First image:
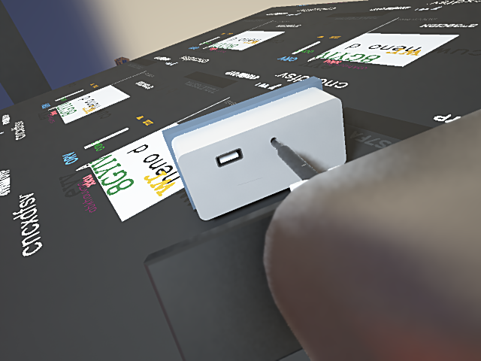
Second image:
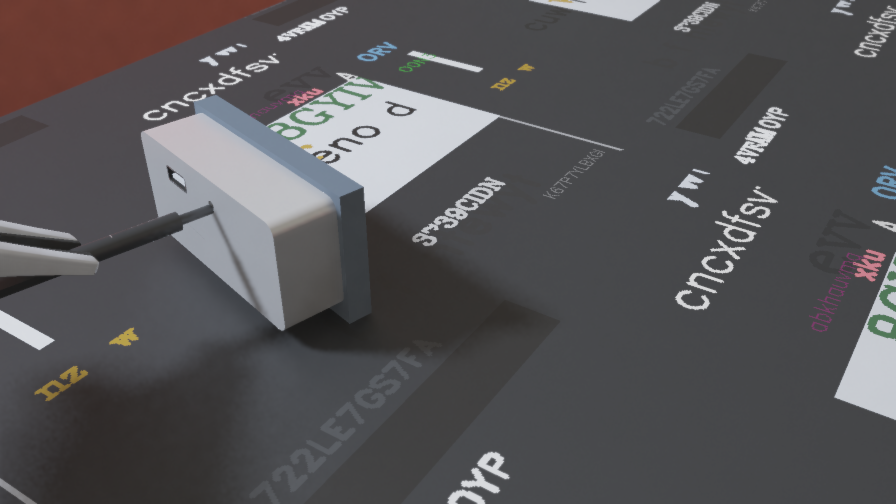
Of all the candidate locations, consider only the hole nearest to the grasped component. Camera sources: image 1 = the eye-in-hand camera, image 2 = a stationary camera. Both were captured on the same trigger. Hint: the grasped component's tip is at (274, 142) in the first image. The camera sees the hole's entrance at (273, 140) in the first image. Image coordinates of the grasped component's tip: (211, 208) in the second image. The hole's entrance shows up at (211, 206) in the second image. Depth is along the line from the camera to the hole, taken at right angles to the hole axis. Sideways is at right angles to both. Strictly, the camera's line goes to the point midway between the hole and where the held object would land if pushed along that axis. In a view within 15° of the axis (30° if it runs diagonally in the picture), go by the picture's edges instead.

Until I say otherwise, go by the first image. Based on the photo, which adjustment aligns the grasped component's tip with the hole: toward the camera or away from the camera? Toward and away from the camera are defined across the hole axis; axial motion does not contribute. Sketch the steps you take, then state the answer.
The first image: tip at (274, 142), hole at (273, 140)
The second image: tip at (211, 208), hole at (211, 206)
Let g be the gap along the axis, d the offset away from the first image's camera, and s the offset downward in the first image
s ≈ 0.5 mm
In the first image it looks 0.8 mm out along the axis: 0.53 g + 0.85 d = 0.8
In the second image it looks 0.4 mm out along the axis: 0.93 g + 0.02 d + 0.35 s = 0.4
Solving: g = 0.2 mm, d = 0.8 mm
Answer: toward

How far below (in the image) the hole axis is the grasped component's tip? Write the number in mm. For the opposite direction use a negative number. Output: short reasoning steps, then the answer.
Tip at (274, 142), hole at (273, 140)
Gap along the axis ≈ 0.2 mm
Pushed straight in, it lands at (274, 142)
Its miss has a component of 1.0 px down in the image
Scale that way ≈ 1.96 px/mm
Offset = 1.0 / 1.96 = 0.5 mm
Answer: 0.5

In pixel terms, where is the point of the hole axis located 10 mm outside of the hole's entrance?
(281, 148)

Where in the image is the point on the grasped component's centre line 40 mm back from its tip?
(310, 177)

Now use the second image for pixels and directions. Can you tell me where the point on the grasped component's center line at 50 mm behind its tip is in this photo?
(65, 263)

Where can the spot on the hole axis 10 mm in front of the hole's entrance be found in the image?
(184, 216)

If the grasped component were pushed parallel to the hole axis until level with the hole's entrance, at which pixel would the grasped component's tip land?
(211, 208)
